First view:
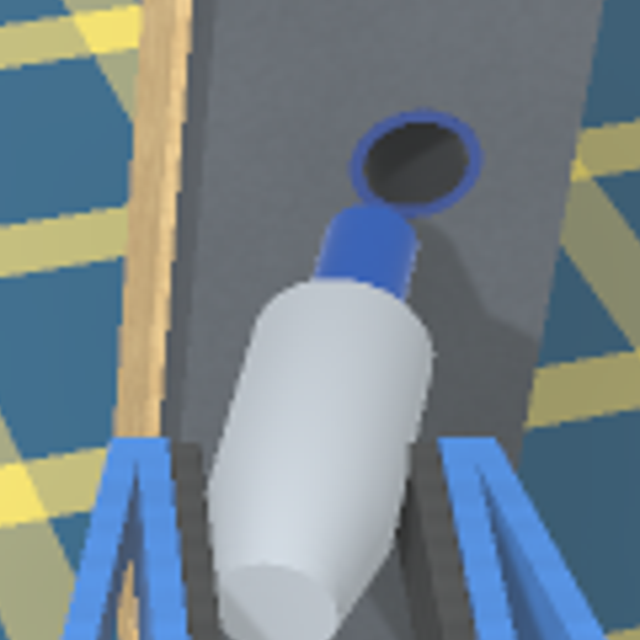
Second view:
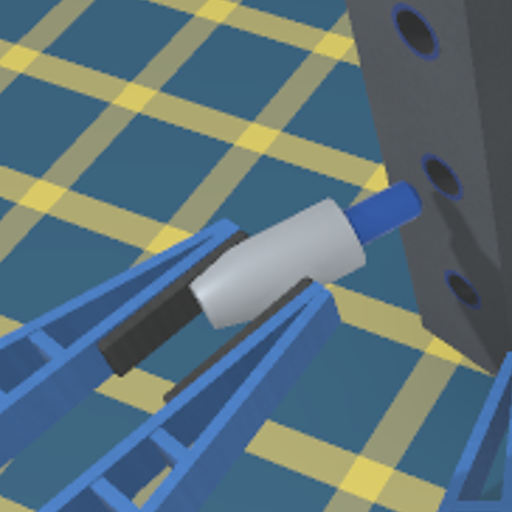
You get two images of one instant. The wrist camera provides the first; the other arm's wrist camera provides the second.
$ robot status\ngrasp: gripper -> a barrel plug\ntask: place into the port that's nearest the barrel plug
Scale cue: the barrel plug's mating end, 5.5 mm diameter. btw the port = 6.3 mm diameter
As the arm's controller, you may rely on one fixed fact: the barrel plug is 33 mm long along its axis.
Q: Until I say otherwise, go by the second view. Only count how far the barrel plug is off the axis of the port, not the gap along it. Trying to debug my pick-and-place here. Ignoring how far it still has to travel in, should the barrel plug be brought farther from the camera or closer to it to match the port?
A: Closer

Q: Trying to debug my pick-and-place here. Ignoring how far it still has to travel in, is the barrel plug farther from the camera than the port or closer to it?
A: Farther

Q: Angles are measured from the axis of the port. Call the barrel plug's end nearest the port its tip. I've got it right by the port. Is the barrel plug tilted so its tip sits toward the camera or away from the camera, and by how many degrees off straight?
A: Tip toward the camera, 10°

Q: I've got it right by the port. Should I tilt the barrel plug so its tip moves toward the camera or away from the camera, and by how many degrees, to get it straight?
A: Tip away from the camera, 10°

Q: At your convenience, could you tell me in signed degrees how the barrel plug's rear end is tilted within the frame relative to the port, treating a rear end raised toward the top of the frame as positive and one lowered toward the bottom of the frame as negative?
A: +12°

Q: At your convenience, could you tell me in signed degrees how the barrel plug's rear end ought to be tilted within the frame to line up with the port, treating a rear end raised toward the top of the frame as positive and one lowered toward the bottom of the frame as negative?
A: -12°
